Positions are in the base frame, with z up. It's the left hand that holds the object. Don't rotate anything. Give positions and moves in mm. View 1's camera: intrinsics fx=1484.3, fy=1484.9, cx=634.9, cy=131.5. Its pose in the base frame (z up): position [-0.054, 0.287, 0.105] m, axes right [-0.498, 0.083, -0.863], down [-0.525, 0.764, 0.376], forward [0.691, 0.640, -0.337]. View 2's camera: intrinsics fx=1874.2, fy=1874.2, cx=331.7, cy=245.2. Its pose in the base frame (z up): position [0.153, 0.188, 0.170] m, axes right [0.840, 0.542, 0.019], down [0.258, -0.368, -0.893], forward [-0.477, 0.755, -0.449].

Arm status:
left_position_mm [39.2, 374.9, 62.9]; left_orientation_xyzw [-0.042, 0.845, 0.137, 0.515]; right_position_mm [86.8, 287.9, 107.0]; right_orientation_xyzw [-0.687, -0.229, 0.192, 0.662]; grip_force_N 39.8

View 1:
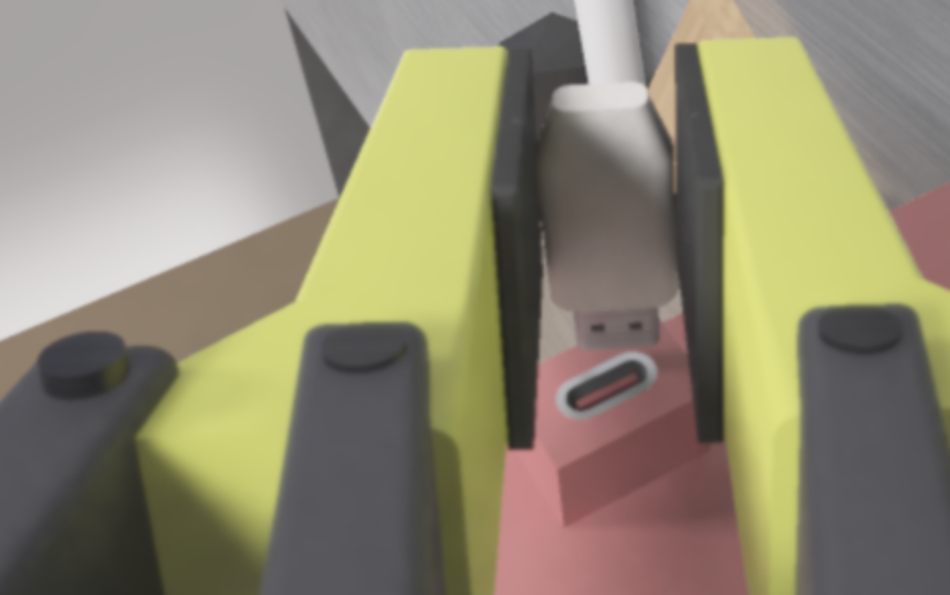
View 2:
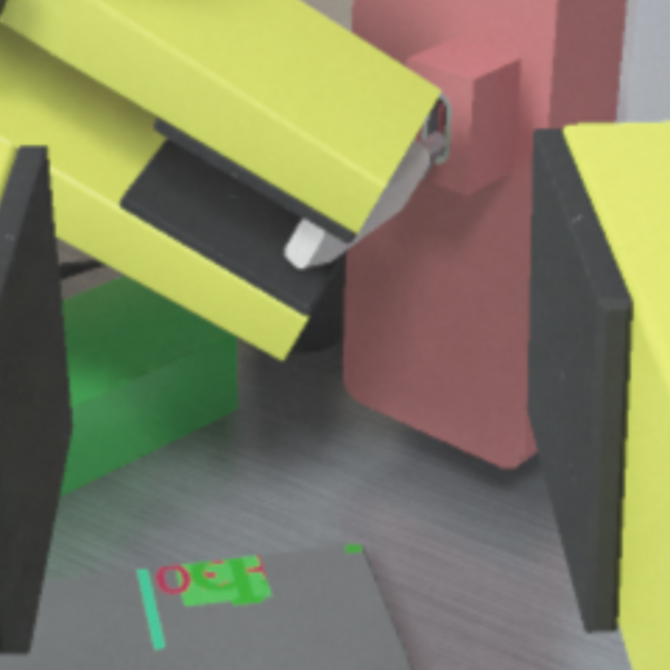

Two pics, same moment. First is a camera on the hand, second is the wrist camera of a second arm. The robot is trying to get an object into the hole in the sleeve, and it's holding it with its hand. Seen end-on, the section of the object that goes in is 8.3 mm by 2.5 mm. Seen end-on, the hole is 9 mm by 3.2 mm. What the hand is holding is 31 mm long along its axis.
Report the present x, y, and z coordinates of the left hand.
[39.2, 374.9, 62.9]

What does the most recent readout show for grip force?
39.8 N
